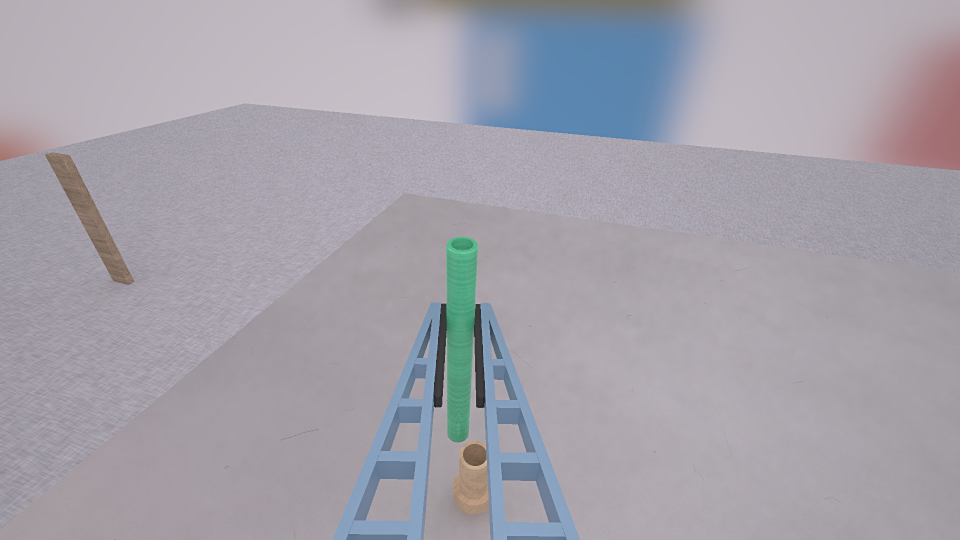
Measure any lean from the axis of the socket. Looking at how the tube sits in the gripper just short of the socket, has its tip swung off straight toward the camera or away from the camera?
Its tip has swung 2° away from the camera.
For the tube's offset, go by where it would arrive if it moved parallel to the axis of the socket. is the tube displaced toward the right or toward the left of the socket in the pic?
toward the left
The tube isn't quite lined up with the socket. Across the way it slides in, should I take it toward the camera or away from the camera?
toward
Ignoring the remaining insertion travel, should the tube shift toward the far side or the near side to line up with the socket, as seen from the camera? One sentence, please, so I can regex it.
It should shift toward the near side.
